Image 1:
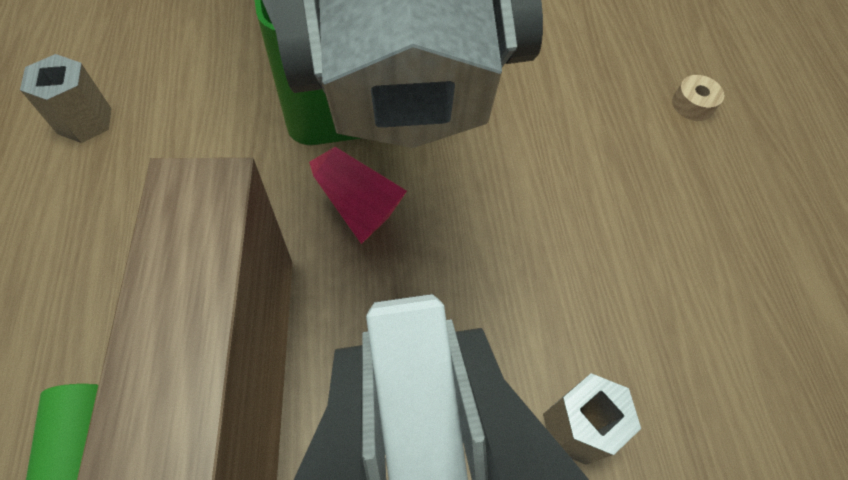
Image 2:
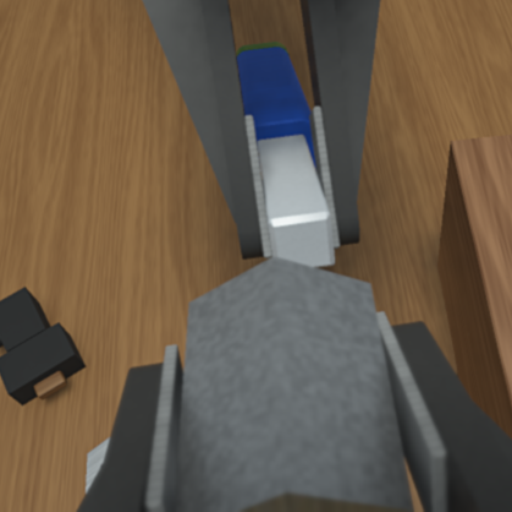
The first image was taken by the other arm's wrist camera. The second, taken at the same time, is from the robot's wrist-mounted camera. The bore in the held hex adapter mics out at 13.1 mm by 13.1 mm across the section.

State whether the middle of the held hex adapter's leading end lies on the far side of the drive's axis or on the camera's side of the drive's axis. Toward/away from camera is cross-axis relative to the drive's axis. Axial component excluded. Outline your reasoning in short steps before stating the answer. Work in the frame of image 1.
Image 1: leading end at (413, 105), drive at (403, 301)
Image 2: leading end at (284, 324), drive at (302, 245)
Let g be the gap along the axis, d the offset away from image 1's camera, and s the offset to the right in image 1
s ≈ 6.0 mm
In image 1 it looks 31.4 mm out along the axis: 1.0 g + 0.09 d = 31.4
In image 2 it looks 11.4 mm out along the axis: 0.49 g + 0.87 d - 0.11 s = 11.4
Solving: g = 31.8 mm, d = -4.0 mm
Final answer: camera's side

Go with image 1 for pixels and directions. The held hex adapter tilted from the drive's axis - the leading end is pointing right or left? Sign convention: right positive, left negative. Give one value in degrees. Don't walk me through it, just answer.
-3

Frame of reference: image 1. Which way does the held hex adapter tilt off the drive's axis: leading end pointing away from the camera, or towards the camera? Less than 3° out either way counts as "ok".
towards
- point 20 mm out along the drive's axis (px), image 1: (388, 185)
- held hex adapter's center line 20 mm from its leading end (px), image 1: (404, 3)
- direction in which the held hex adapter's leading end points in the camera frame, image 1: [0.08, 0.96, -0.27]
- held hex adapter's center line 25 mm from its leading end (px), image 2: (294, 476)
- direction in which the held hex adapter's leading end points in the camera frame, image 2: [-0.08, -0.68, 0.73]
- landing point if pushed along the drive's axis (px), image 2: (271, 231)
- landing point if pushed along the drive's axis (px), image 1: (439, 298)

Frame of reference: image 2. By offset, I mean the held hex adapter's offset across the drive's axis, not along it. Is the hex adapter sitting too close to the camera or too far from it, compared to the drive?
Too close

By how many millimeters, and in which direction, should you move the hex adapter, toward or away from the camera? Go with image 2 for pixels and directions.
4.5 mm away from the camera
